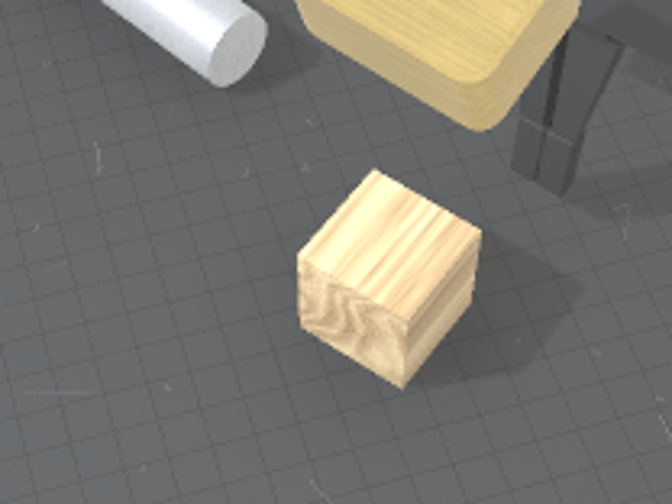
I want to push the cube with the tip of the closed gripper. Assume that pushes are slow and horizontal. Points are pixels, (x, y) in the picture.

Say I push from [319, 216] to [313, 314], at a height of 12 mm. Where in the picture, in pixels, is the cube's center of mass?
[387, 280]

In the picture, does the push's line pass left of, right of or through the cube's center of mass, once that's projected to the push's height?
Left of it

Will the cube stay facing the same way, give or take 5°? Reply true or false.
false
